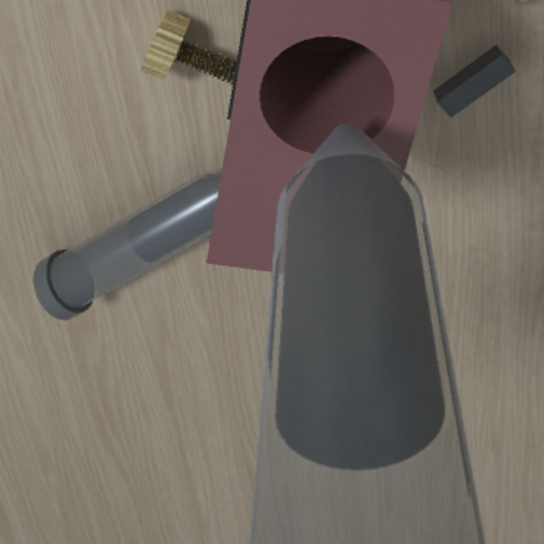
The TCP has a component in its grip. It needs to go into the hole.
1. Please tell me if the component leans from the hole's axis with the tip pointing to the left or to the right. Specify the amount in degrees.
1° right
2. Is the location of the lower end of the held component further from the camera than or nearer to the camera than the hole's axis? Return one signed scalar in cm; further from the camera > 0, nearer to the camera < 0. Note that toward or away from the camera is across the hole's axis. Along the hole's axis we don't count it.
0.44
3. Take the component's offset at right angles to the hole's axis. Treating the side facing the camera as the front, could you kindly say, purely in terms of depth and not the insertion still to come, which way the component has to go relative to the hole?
Toward the front
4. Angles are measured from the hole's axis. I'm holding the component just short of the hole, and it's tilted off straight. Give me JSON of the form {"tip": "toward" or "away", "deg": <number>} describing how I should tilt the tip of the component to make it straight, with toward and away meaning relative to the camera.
{"tip": "away", "deg": 2}
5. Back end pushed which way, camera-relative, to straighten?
Toward the camera.
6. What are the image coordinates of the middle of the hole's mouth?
[327, 97]
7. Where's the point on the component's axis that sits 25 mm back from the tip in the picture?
[350, 215]
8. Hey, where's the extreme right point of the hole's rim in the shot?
[394, 94]
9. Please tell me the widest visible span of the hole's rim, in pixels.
135
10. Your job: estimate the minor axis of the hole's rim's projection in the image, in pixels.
117
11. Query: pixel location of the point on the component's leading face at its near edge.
[346, 123]
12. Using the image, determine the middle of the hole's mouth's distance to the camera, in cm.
17.0 cm
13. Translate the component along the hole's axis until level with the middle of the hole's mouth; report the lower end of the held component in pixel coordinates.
[345, 113]
